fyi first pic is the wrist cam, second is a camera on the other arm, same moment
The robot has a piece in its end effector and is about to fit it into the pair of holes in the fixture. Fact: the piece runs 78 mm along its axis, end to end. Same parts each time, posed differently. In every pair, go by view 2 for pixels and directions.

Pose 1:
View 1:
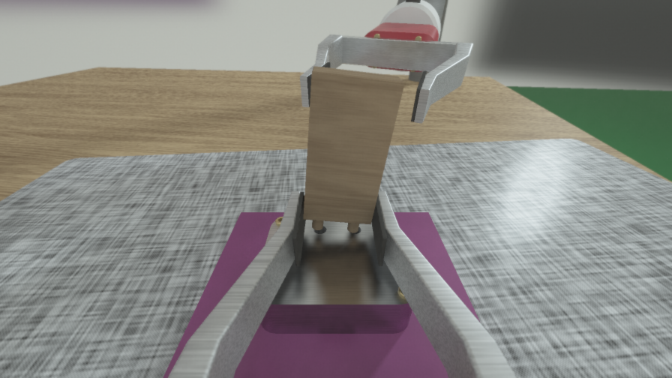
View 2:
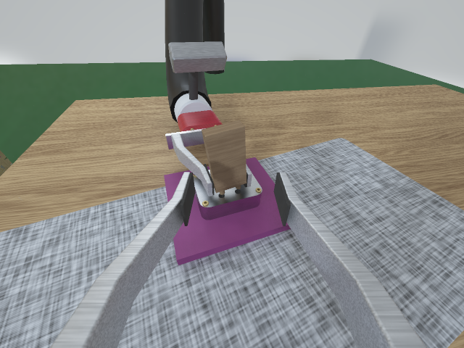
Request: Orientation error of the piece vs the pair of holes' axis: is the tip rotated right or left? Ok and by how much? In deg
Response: Right, 6 degrees

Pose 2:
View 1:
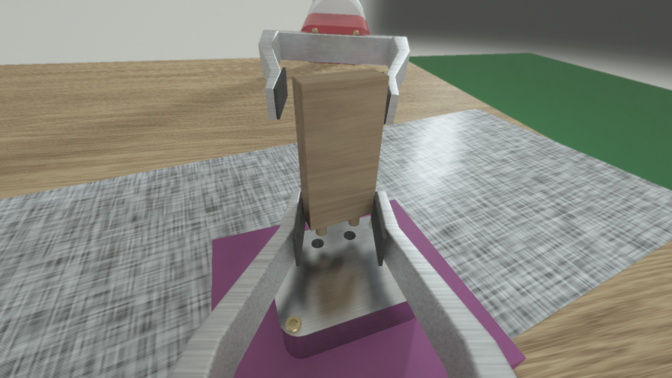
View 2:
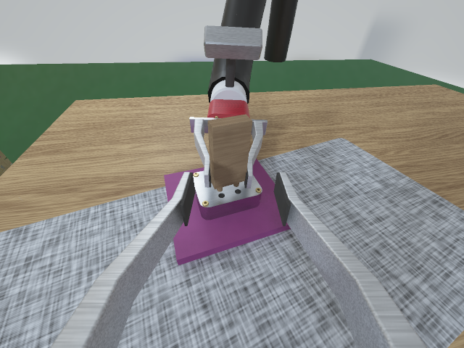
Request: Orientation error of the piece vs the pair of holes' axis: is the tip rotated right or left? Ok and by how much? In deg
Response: 0 degrees

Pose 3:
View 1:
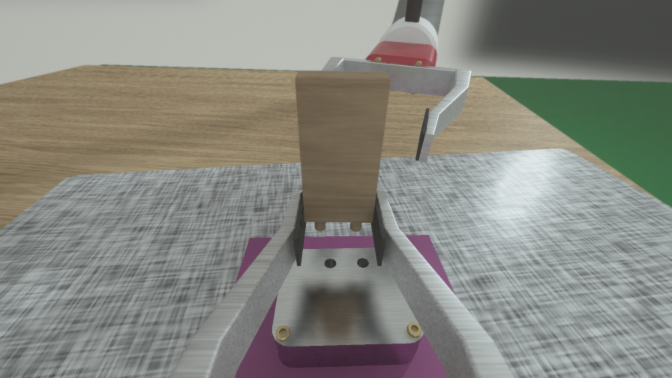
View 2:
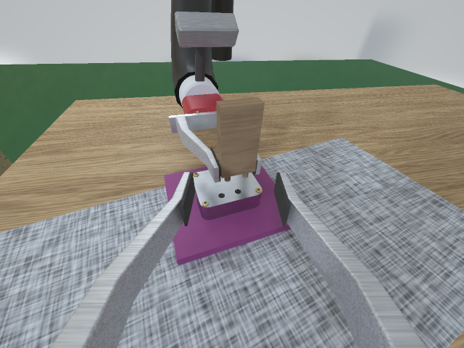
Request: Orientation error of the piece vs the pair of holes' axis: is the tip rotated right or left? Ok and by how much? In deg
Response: 0 degrees
